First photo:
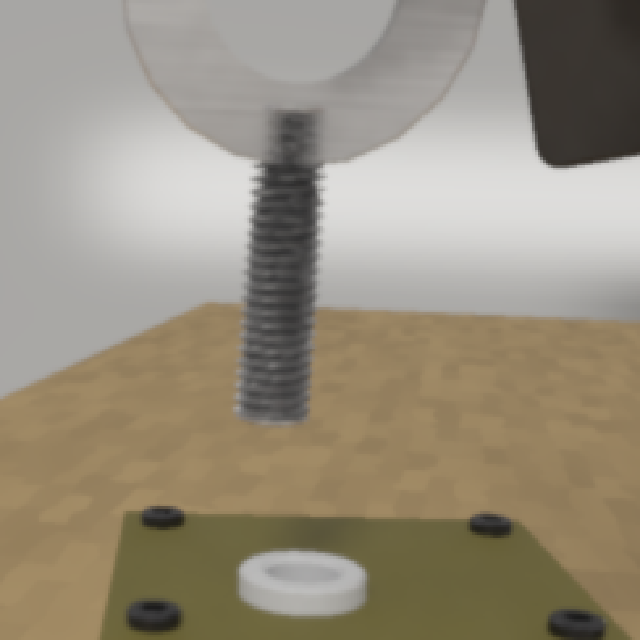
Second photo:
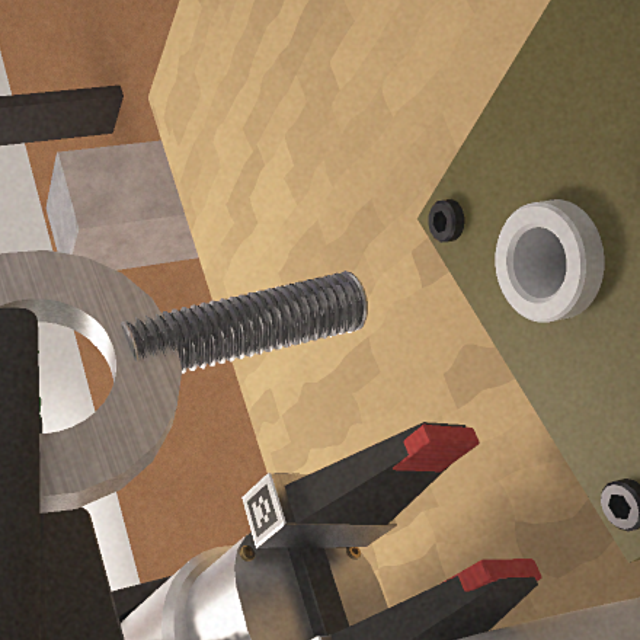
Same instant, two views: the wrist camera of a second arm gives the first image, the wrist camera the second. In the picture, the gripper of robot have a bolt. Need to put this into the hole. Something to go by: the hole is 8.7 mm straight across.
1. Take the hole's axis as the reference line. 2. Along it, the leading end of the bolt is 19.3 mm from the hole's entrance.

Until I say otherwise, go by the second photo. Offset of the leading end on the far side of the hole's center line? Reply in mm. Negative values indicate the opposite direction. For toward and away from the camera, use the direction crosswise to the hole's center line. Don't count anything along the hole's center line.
10.2
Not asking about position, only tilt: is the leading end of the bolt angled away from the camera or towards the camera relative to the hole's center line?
towards
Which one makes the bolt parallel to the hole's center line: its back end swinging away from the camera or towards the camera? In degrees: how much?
2 degrees towards
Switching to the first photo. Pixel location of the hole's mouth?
(302, 569)
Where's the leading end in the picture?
(271, 417)
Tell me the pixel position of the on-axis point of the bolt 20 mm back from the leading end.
(285, 219)
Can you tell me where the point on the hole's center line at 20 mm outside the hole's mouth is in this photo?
(311, 397)
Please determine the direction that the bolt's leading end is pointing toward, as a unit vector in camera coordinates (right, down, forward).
[-0.05, 0.94, 0.33]
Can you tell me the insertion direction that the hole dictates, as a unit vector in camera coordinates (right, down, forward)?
[-0.02, 0.96, 0.28]
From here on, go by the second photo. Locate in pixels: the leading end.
(352, 300)
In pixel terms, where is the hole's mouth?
(535, 263)
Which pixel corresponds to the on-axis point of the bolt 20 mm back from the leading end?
(208, 334)
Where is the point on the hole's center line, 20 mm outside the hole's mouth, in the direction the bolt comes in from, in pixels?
(393, 288)
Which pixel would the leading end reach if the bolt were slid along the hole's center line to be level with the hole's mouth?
(479, 278)
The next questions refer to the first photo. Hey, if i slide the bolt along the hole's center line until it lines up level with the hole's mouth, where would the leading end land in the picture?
(263, 594)
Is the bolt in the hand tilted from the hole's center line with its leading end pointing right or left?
left
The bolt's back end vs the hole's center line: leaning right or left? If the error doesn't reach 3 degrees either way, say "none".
none
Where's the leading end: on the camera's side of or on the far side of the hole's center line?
camera's side
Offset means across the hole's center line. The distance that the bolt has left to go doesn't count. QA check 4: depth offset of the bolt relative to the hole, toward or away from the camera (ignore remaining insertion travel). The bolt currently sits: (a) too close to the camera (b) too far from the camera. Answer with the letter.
a
